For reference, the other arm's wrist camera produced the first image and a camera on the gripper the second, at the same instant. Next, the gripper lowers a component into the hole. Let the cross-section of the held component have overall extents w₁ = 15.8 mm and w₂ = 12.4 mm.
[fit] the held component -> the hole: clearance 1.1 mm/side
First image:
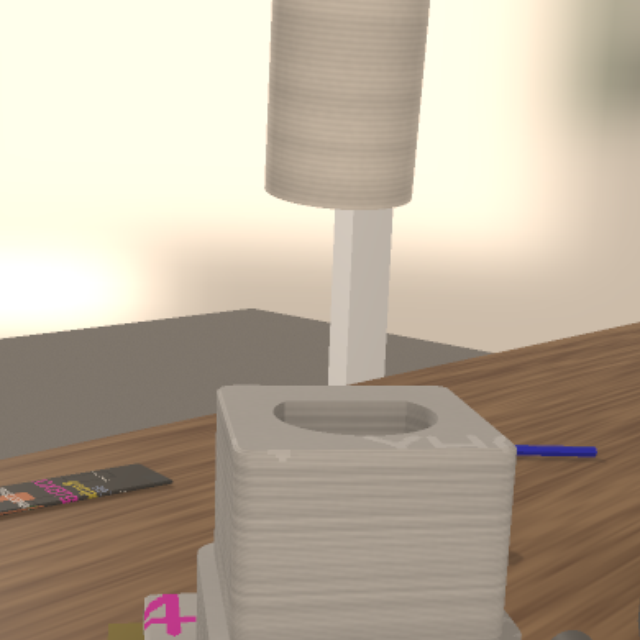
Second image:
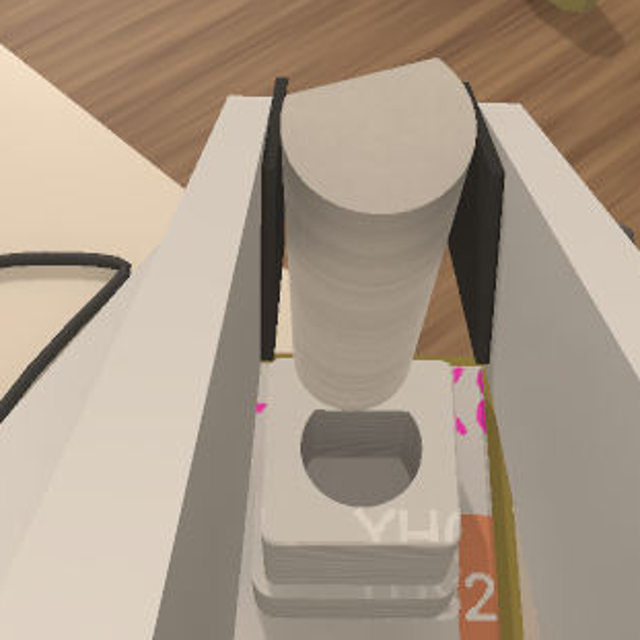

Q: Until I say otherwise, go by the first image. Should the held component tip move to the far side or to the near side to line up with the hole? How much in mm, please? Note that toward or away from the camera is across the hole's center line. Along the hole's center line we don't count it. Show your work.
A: The first image: leading end at (338, 192), hole at (355, 413)
The second image: leading end at (352, 351), hole at (361, 446)
Let g be the gap along the axis, d the offset away from the first image's camera, and s the offset to the right in the first image
s ≈ -2.9 mm
In the first image it looks 23.6 mm out along the axis: 0.97 g + 0.24 d = 23.6
In the second image it looks 11.9 mm out along the axis: 0.36 g + 0.93 d - 0.07 s = 11.9
Solving: g = 23.5 mm, d = 3.5 mm
Answer: 3.5 mm to the near side
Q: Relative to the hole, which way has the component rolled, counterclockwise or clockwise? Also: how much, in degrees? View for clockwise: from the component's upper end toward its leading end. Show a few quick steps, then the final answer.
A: Across its leading end, its midline runs from (271, 194) to (401, 189)
Matched to the hole, that would run from (265, 189) to (409, 194)
So it's rolled about 17° counterclockwise
Answer: 17° counterclockwise
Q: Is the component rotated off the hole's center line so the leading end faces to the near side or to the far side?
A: far side
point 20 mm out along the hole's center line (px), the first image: (364, 228)
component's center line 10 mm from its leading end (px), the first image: (344, 96)
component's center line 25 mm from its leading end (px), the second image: (359, 290)
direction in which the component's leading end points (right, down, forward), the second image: [-0.05, 0.44, 0.90]
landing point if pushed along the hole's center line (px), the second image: (346, 420)
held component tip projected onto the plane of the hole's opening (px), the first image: (329, 405)
